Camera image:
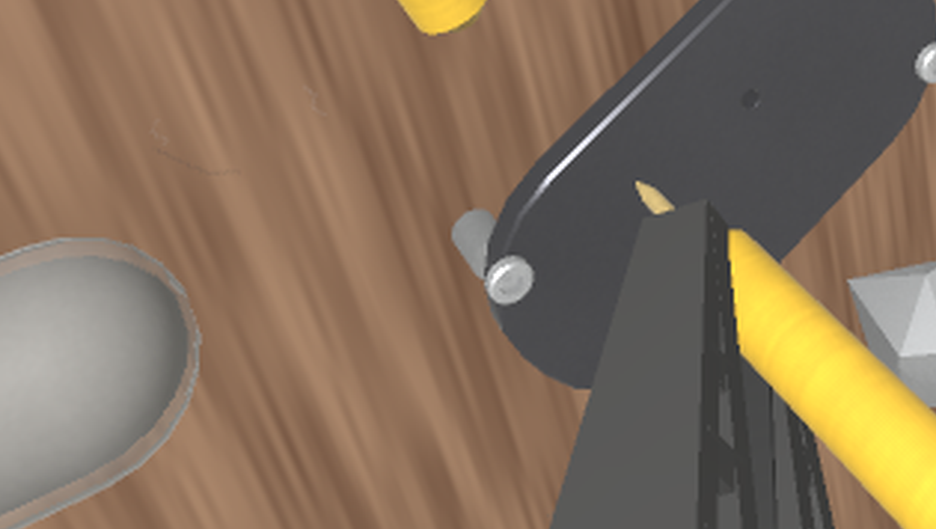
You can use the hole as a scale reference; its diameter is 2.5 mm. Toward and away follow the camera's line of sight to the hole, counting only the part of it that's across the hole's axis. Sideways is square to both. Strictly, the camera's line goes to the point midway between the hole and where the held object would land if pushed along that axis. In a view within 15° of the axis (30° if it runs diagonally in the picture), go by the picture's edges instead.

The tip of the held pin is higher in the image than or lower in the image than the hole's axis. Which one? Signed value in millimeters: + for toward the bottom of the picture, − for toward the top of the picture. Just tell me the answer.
15.1
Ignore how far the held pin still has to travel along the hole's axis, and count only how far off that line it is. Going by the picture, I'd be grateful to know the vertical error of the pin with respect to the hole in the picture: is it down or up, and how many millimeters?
Down, 15.1 mm
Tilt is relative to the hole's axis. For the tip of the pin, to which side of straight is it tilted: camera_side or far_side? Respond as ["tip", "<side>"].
["tip", "camera_side"]
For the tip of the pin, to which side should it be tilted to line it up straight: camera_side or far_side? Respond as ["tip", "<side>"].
["tip", "far_side"]
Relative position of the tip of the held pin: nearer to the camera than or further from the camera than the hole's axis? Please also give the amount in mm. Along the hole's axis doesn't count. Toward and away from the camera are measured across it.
Nearer, 6.9 mm
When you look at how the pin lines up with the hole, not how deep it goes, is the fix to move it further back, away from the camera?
Yes
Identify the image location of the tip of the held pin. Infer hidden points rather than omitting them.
x=636, y=181
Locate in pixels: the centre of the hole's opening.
x=750, y=99
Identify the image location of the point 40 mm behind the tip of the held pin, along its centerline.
x=881, y=431
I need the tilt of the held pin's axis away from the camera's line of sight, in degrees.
47°
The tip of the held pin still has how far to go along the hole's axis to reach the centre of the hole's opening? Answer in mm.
2.1 mm
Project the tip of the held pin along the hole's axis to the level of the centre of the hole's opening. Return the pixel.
x=627, y=172
